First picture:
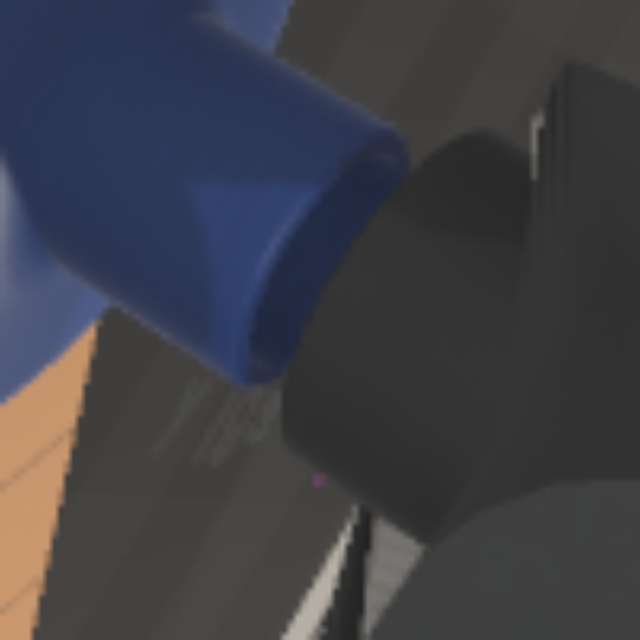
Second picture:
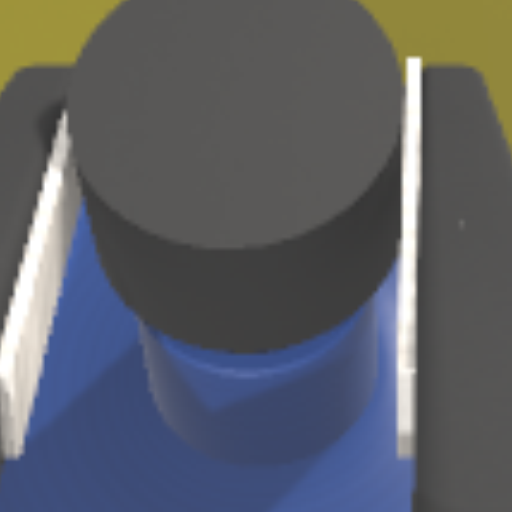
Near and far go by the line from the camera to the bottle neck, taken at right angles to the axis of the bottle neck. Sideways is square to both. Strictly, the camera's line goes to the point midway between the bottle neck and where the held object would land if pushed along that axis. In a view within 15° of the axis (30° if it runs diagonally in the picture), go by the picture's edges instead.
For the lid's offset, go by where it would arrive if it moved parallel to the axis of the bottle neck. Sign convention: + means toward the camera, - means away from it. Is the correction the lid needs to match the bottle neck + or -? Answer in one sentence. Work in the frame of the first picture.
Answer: The correction is +.
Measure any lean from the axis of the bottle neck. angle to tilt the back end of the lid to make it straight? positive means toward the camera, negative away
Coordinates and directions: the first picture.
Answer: -2°
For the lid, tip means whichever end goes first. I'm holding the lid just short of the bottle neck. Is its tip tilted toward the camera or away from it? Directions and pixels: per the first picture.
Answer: Away from the camera.
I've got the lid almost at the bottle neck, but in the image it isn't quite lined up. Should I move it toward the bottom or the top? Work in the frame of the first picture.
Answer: bottom
